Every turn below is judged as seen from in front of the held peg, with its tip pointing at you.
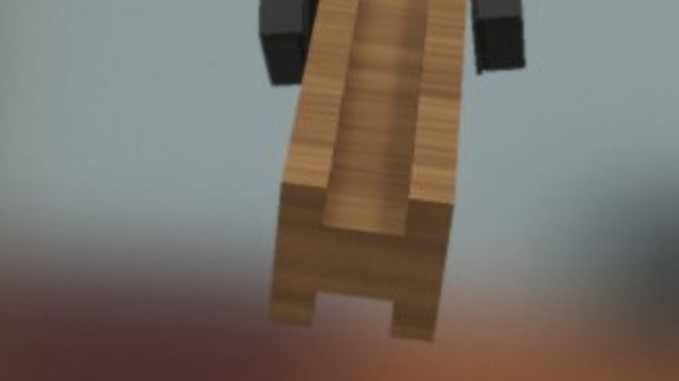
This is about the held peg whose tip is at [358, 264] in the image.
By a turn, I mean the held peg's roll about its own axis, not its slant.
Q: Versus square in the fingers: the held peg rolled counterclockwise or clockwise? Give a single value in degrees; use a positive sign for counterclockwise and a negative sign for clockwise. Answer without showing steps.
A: -12
